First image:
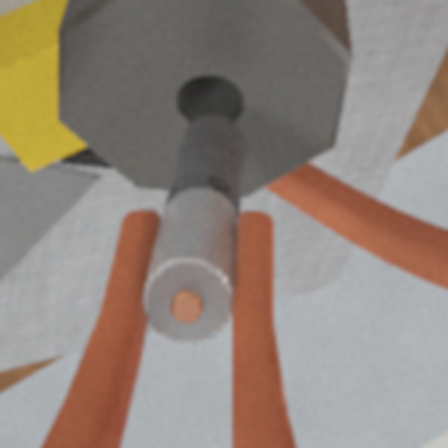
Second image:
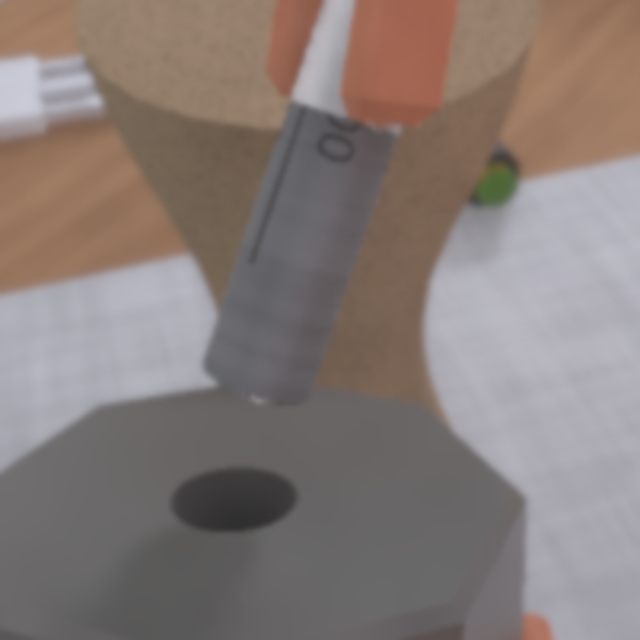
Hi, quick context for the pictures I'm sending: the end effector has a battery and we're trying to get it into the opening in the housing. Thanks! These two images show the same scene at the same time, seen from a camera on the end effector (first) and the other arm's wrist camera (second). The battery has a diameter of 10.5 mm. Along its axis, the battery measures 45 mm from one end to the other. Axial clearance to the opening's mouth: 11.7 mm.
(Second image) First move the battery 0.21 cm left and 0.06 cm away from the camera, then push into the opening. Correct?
Not yet. Swing the battery's back end 20 degrees left and 8 degrees towards the camera, pivoting on its leading end. Then make that move, and slide it straight in.
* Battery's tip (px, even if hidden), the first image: [213, 144]
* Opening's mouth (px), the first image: [210, 102]
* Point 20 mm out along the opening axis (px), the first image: [201, 191]
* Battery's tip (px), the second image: [254, 385]
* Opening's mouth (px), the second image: [234, 498]
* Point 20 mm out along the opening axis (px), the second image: [229, 298]
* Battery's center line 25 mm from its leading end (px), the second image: [340, 130]
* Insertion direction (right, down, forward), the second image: [0.00, 0.98, 0.20]
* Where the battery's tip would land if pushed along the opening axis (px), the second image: [256, 500]
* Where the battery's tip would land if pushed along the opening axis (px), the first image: [217, 94]
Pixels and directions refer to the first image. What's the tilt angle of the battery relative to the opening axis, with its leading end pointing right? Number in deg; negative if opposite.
2
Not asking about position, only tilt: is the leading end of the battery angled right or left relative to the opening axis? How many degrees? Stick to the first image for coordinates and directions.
Right, 2 degrees
